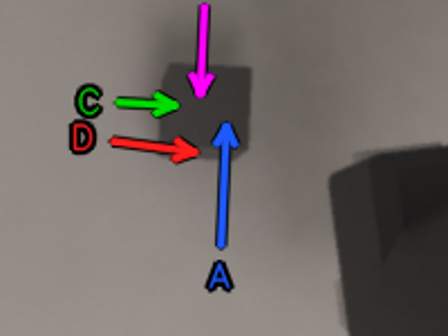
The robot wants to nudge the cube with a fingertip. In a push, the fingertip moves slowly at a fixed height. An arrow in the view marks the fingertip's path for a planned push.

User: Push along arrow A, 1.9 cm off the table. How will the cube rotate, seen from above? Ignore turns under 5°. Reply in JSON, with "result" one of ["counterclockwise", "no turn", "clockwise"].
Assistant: {"result": "counterclockwise"}
